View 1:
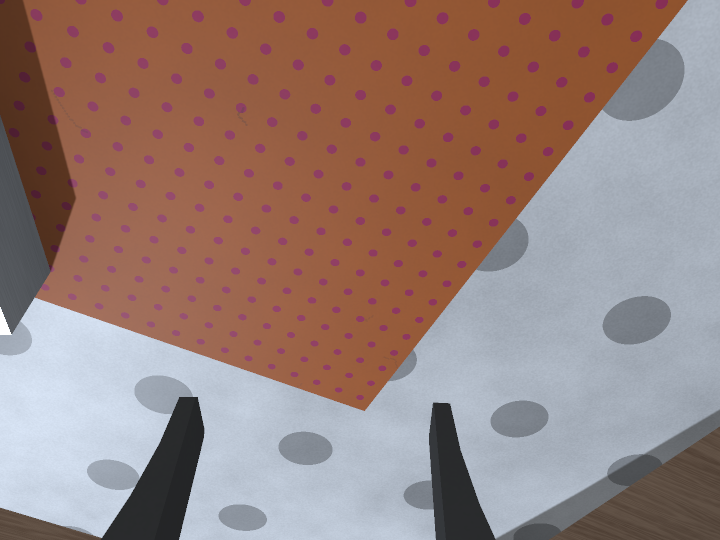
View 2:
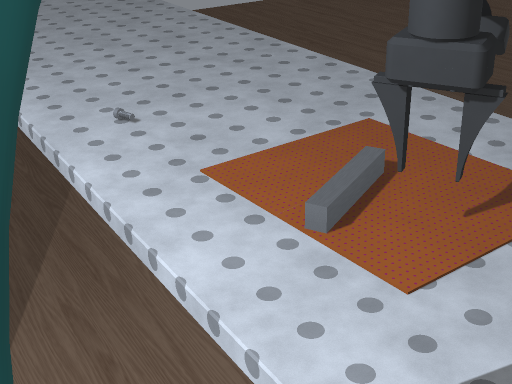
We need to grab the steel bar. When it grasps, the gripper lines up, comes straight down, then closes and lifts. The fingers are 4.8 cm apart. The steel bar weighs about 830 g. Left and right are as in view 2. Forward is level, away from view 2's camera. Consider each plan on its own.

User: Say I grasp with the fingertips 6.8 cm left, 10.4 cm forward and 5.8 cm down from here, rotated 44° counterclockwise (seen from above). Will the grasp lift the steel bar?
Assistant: No.

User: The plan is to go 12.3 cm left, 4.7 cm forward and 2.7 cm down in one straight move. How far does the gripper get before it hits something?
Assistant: All the way

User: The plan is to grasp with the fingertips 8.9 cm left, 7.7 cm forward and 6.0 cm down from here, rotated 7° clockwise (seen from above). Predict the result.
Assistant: A finger hits the steel bar on the way in.

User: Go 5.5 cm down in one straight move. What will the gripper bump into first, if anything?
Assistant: Nothing

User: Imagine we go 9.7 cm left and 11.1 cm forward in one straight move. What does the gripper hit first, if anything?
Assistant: Nothing

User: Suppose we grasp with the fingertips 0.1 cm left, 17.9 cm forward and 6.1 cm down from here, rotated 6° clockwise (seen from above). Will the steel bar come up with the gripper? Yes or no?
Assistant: No

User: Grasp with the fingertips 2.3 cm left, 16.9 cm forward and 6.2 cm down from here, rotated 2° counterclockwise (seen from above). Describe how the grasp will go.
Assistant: It swings in the fingers, since they grip too far from its center of mass.

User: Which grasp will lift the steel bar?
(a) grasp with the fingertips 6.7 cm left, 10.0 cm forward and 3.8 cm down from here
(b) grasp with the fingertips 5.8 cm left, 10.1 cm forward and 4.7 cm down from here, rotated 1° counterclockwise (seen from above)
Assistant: (b)

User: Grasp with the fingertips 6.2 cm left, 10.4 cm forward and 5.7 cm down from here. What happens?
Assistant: It's held firmly, and lifts cleanly.

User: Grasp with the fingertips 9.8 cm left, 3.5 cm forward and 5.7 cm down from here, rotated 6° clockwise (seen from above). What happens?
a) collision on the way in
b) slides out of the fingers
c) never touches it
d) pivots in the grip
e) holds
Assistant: d

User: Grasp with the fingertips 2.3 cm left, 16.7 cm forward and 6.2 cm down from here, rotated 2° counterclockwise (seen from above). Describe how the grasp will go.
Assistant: It swings in the fingers, since they grip too far from its center of mass.
